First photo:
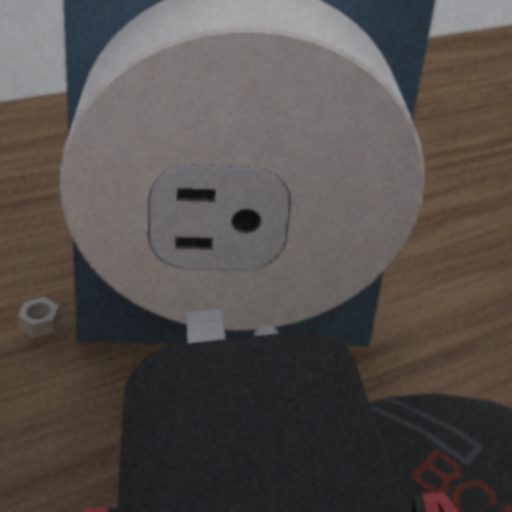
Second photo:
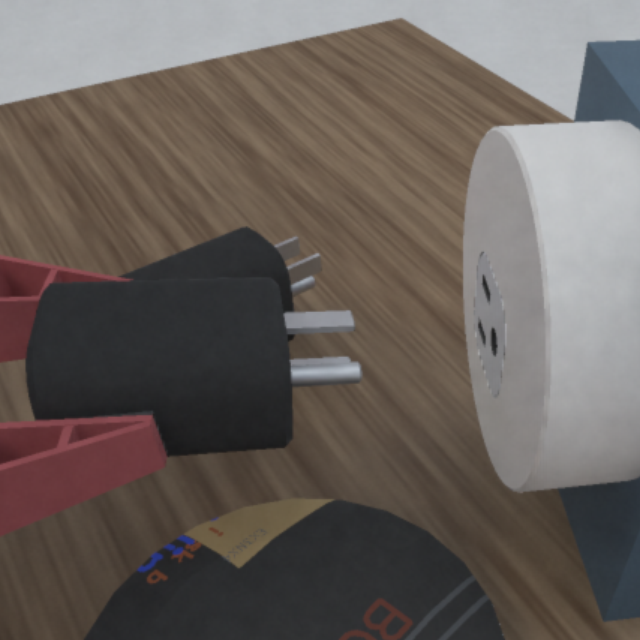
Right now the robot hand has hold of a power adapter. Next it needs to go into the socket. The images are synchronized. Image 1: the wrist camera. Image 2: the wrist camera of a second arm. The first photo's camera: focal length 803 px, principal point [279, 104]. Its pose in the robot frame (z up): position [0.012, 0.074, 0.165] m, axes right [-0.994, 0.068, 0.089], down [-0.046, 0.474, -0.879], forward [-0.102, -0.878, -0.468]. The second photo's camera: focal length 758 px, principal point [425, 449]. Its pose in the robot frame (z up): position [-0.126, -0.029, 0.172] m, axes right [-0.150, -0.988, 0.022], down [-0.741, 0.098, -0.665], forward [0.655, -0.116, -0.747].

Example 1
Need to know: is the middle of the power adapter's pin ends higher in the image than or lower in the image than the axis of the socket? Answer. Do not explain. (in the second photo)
Lower
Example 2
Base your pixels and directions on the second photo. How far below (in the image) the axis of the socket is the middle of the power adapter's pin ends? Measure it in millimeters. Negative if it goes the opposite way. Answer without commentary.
4.7
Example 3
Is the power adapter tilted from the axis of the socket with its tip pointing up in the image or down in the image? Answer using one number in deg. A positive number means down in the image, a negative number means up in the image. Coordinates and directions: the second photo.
2
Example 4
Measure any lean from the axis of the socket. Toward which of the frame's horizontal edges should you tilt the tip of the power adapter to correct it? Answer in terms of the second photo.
Toward the top edge
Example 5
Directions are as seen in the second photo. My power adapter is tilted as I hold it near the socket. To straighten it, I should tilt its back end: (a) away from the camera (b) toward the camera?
a
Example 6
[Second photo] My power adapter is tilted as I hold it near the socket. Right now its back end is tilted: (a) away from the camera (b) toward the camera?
b
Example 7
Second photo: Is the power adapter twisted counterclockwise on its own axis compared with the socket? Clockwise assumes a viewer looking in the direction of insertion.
Yes
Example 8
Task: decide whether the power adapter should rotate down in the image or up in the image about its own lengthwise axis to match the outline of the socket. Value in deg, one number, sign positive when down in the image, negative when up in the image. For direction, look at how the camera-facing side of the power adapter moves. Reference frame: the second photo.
6
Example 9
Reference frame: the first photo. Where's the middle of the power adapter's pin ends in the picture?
[234, 338]
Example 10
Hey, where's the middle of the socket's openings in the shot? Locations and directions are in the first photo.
[219, 220]
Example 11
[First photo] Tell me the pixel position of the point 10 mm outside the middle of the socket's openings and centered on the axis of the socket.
[219, 249]
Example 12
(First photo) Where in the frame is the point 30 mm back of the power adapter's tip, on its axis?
[251, 469]
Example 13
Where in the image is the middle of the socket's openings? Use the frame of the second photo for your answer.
[488, 325]
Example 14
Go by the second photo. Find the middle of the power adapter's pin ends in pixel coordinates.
[356, 357]
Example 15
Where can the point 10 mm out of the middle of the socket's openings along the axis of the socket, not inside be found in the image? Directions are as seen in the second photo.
[445, 328]
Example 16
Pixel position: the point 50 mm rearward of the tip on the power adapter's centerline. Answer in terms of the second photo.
[120, 369]
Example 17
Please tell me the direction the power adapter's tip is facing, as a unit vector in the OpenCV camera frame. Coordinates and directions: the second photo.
[0.97, -0.08, 0.23]
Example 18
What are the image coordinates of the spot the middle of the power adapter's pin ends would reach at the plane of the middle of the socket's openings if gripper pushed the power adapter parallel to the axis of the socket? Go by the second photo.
[489, 345]
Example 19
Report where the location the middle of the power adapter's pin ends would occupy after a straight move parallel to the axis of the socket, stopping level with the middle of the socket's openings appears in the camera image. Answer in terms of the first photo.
[231, 234]
